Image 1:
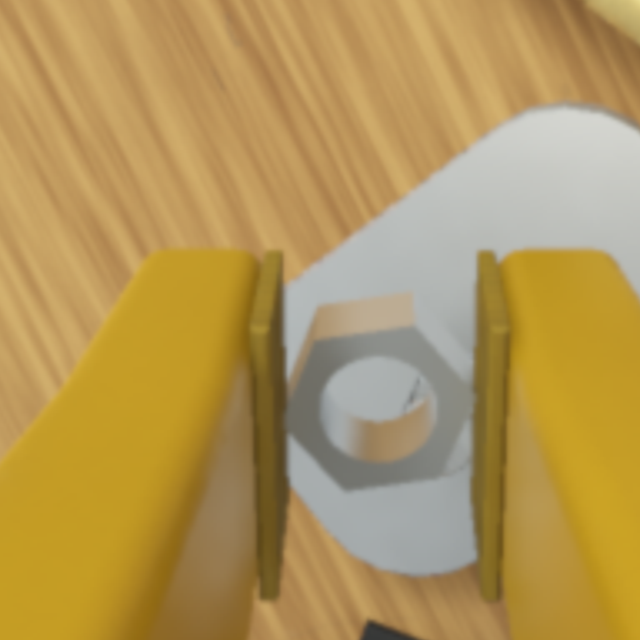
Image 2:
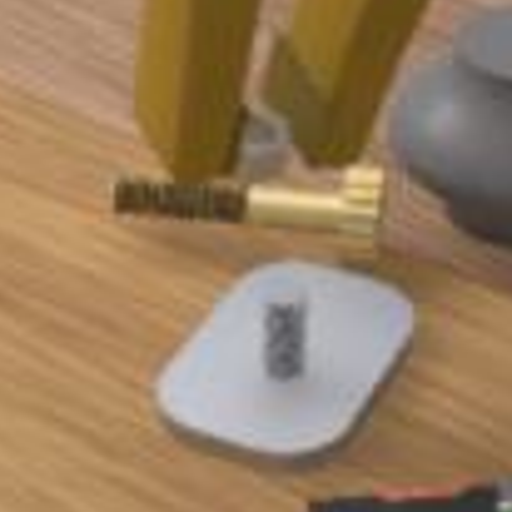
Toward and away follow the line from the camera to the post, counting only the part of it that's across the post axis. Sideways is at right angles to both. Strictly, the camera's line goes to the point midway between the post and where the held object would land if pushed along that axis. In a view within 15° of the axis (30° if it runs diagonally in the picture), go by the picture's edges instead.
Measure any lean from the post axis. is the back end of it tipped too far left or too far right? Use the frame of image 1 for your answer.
right
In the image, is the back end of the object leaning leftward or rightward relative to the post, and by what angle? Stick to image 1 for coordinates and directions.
Rightward, 12°
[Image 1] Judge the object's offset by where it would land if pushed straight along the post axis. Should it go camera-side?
No.
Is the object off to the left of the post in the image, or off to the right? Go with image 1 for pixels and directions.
It's off to the left.
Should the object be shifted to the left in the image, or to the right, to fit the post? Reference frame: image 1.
It should be shifted to the right.
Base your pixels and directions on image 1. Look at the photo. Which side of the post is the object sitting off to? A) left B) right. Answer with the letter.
A
